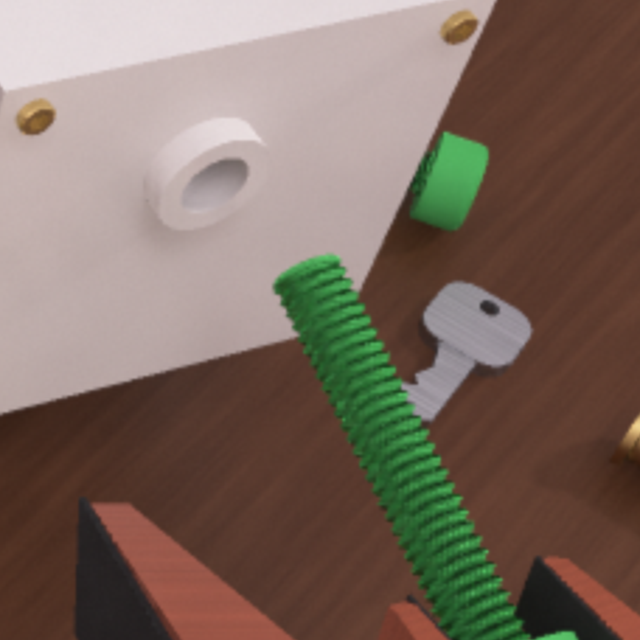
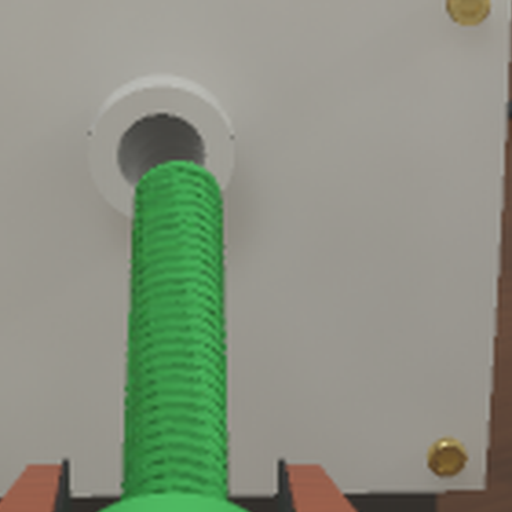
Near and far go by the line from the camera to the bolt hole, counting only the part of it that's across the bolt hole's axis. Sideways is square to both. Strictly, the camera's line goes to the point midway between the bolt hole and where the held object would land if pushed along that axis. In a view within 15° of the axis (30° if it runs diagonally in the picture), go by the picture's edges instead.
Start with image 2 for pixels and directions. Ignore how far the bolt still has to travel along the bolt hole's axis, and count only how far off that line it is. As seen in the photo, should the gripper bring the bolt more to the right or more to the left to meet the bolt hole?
It should bring it more to the left.
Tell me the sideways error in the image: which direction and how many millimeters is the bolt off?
Right, 2.0 mm
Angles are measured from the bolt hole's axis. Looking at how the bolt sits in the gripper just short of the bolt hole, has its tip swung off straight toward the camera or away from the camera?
Its tip has swung 16° toward the camera.
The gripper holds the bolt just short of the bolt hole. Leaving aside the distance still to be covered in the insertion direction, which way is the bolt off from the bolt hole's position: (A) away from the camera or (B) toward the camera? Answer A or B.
B
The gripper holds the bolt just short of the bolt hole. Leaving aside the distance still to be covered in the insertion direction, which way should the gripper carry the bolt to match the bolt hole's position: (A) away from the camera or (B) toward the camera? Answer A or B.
A
